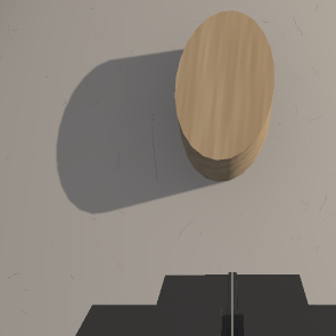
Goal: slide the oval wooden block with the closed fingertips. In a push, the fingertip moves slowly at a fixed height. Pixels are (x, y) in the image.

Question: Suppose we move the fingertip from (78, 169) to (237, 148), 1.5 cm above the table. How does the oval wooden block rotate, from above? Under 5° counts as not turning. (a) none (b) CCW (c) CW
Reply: b
